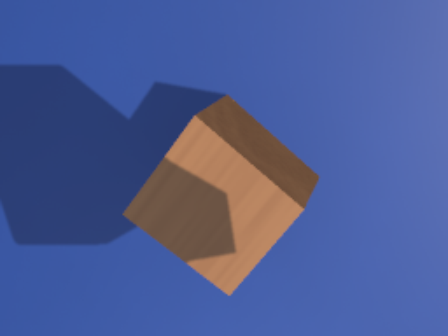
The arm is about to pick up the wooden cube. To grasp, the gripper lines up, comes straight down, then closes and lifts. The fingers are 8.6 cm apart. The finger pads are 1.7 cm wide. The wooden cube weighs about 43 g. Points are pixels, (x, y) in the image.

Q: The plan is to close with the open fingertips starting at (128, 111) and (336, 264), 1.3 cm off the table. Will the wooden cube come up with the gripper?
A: Yes
